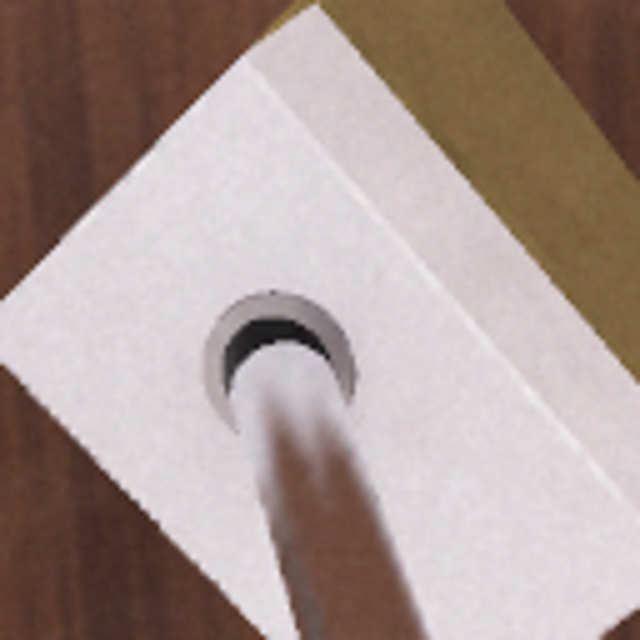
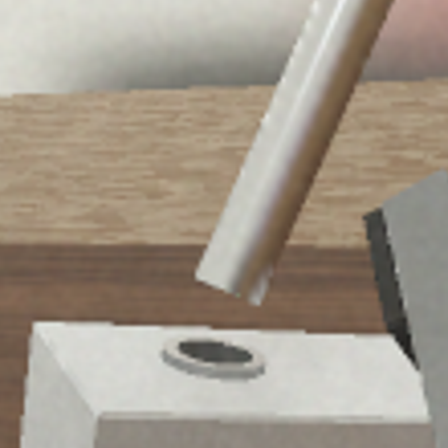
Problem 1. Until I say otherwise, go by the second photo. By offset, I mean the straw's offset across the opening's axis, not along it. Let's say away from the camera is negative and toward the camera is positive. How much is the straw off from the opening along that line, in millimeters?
-2 mm
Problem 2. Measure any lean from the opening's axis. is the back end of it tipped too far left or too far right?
right
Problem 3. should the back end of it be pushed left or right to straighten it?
left
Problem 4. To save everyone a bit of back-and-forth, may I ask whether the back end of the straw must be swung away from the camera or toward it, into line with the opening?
Toward
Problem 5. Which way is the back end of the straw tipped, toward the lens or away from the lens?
Away from the lens
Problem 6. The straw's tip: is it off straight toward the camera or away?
Toward, by 14°.
